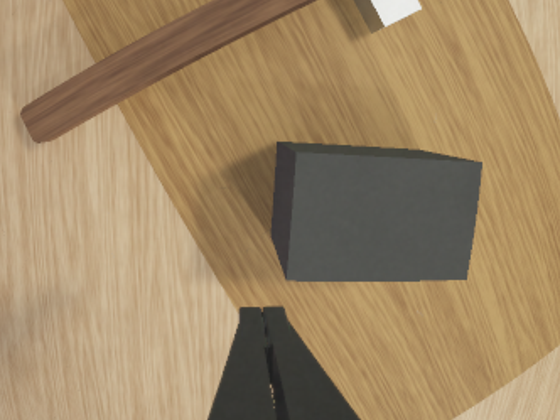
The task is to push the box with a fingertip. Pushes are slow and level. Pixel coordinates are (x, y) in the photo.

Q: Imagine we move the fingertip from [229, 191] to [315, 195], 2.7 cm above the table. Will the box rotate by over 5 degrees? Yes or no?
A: No
